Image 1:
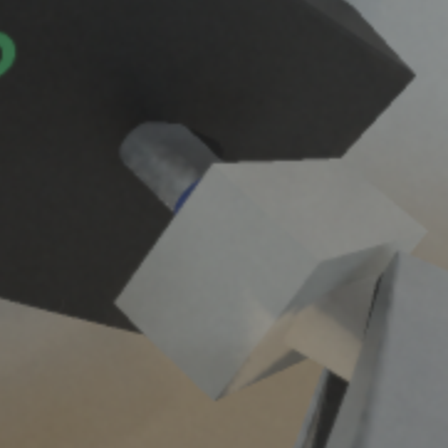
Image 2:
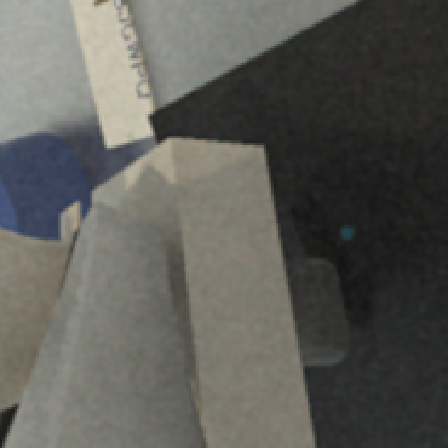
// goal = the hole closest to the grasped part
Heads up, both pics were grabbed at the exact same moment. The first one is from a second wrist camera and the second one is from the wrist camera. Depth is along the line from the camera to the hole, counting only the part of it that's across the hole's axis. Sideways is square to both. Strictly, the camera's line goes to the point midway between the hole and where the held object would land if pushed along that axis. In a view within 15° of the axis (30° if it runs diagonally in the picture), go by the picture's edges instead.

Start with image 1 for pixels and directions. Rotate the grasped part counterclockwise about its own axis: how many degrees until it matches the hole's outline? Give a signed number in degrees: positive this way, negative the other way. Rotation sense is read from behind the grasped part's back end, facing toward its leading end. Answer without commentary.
-4
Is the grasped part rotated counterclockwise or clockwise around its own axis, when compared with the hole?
counterclockwise
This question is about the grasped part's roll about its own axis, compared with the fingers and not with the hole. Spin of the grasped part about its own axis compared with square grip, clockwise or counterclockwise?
clockwise
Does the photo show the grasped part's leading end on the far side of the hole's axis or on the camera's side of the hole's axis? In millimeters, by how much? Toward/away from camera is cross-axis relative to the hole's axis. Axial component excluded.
camera's side, 8.6 mm
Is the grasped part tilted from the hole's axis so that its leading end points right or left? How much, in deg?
left, 13 degrees
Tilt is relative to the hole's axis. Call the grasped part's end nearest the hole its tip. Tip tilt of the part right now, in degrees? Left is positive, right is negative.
+13°
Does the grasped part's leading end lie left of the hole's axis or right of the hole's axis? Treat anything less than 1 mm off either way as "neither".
left
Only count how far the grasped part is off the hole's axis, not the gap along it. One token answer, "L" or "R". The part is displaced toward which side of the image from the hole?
L
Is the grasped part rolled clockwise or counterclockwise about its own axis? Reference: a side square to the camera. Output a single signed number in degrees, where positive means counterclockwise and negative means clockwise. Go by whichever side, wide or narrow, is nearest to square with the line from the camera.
21
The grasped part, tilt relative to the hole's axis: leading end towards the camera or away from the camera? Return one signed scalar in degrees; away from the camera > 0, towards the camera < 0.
-17
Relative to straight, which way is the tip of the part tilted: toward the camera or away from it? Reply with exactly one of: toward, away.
toward
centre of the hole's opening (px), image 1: (184, 149)
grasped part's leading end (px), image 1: (151, 140)
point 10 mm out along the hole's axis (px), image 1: (215, 197)
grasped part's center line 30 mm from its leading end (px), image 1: (312, 290)
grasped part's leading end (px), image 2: (330, 309)
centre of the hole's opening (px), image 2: (318, 243)
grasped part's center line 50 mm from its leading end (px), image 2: (27, 315)
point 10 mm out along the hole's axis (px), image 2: (279, 264)
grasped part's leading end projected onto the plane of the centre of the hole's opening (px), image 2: (340, 303)
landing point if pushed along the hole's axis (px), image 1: (144, 128)
